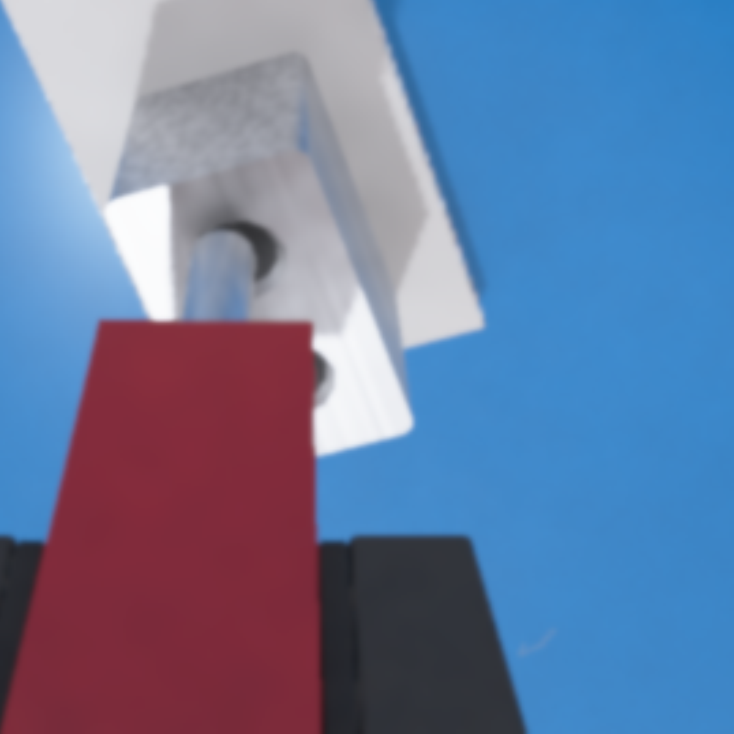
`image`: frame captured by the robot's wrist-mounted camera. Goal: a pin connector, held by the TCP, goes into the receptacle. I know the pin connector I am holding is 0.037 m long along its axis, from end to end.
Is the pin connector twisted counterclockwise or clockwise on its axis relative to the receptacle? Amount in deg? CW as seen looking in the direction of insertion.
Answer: 18.8° clockwise
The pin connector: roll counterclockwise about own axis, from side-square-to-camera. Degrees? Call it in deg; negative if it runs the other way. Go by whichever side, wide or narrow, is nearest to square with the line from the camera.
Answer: 5.0
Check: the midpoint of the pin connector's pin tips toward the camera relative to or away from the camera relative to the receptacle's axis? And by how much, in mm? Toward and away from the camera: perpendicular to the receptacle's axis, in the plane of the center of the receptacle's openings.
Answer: 1.1 mm toward
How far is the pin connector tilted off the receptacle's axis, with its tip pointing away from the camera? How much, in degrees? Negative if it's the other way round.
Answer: 0.1
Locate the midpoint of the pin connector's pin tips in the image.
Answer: (224, 322)
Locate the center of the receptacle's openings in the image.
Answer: (264, 321)
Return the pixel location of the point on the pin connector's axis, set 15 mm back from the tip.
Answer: (206, 524)
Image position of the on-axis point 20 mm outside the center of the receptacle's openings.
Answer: (254, 605)
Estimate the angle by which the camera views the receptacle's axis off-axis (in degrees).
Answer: 45.5
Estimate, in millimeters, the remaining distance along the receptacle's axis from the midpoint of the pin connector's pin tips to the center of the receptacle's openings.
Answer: 1.4 mm
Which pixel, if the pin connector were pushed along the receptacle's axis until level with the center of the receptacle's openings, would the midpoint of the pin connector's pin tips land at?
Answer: (225, 307)
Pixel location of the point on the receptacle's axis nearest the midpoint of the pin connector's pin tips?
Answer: (264, 336)
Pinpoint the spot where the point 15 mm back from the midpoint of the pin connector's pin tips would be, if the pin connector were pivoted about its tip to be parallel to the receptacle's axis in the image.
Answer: (207, 524)
